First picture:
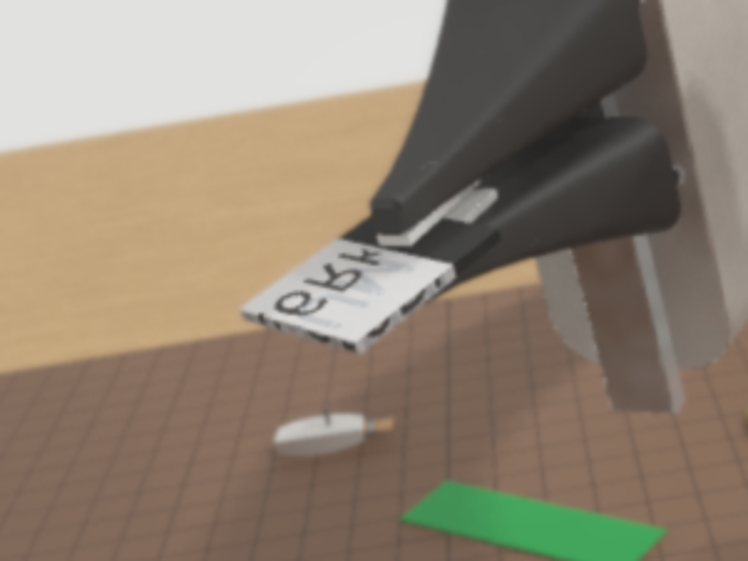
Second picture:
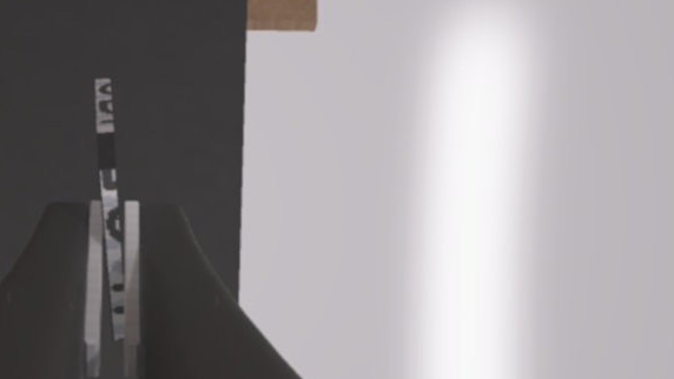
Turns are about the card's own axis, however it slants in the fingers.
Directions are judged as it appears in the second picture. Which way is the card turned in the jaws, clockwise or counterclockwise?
Counterclockwise
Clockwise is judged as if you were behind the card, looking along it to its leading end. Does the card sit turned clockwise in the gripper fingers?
No
